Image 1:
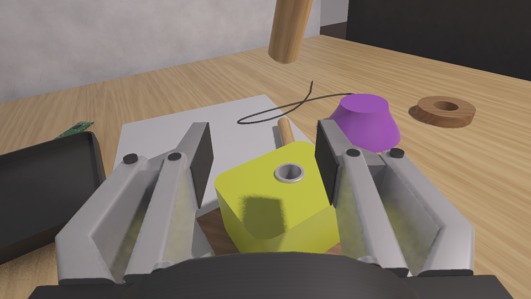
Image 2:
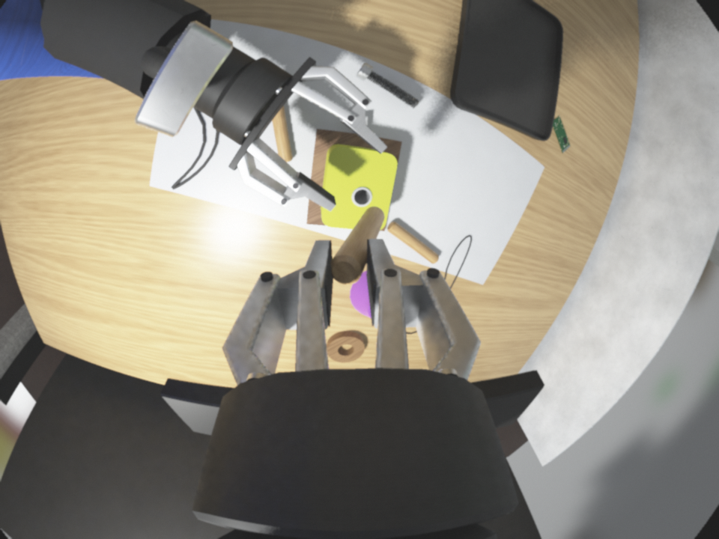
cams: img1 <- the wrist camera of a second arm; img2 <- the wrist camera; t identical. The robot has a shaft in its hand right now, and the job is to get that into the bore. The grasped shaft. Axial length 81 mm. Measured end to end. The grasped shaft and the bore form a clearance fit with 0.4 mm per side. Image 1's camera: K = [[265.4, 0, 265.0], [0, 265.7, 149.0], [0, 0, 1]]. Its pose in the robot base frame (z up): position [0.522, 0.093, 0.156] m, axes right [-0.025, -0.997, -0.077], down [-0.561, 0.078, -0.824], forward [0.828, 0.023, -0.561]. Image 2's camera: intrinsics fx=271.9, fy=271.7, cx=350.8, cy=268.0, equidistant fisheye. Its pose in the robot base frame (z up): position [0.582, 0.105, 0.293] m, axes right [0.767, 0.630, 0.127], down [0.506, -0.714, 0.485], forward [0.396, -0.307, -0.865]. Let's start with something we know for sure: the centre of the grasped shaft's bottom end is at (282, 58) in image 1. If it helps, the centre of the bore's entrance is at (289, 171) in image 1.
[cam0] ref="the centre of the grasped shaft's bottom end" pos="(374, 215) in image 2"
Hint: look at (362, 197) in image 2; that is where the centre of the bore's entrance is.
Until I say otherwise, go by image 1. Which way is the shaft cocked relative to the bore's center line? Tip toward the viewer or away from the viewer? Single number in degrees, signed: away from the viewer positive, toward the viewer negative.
16

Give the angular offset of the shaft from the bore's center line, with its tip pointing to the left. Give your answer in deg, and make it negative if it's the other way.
13

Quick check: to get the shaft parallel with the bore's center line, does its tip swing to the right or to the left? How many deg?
13° right

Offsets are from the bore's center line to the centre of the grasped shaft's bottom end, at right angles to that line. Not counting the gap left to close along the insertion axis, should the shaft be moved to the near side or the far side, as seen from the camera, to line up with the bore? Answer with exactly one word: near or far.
far

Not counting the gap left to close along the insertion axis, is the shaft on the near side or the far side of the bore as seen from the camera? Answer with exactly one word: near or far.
near
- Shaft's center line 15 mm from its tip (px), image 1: (289, 26)
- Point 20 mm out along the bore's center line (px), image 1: (288, 145)
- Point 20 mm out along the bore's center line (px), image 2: (365, 202)
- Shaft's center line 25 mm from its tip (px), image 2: (368, 227)
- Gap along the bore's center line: 0.0737 m
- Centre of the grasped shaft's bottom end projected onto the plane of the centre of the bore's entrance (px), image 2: (358, 191)
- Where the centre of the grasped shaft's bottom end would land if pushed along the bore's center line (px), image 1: (287, 178)

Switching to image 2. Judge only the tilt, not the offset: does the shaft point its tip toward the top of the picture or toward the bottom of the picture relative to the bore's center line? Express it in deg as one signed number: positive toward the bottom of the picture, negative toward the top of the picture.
1

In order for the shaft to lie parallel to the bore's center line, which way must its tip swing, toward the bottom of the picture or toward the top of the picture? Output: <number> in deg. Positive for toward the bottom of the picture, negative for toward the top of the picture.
-1
